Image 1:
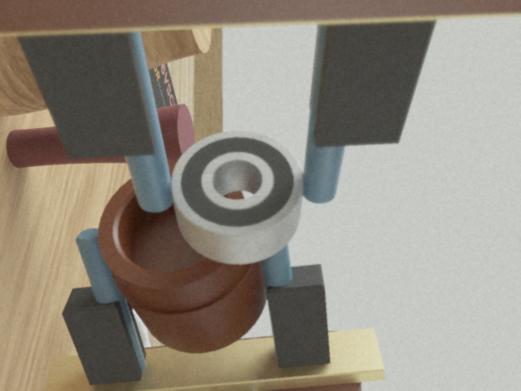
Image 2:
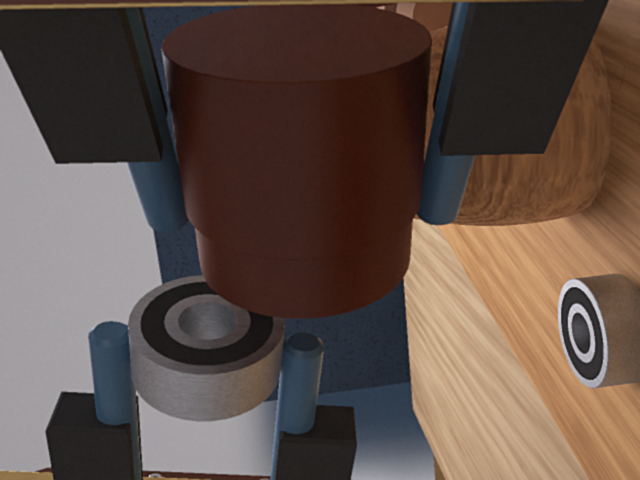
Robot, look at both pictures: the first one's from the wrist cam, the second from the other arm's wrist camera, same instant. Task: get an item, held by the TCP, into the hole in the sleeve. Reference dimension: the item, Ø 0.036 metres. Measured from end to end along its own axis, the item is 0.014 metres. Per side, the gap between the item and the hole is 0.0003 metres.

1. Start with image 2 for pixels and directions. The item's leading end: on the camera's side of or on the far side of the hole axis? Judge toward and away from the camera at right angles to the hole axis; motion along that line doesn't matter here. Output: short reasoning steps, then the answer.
Image 2: leading end at (207, 320), hole at (305, 252)
Image 1: leading end at (238, 209), hole at (172, 219)
Let g be the gap along the axis, d the offset away from image 2's camera, and s the offset to the right in image 2
s ≈ -24.0 mm
In image 2 it looks 15.0 mm out along the axis: 0.83 g - 0.55 d - 0.05 s = 15.0
In image 1 it looks -5.2 mm out along the axis: 0.6 g + 0.71 d + 0.37 s = -5.2
Solving: g = 12.9 mm, d = -5.7 mm
Final answer: camera's side
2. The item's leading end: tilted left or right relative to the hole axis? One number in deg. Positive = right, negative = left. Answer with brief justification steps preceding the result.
Leading end at (207, 320)
10 mm back along its center line: (207, 352)
If it were straight, that would be at (212, 352)
The difference has a component of 5.0 px left
At about 4.2 px/mm, that's 5.0 / 4.2 = 1.2 mm
Its tail end leans asin(1.2 / 10) = 7° that way, so its leading end points right
Final answer: 7
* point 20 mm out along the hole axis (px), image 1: (155, 182)
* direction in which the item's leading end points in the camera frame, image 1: [0.00, 0.59, 0.81]
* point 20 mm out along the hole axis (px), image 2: (307, 318)
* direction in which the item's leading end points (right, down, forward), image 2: [0.10, -0.84, -0.53]
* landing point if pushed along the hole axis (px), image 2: (201, 275)
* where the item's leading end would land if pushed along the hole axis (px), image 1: (245, 232)
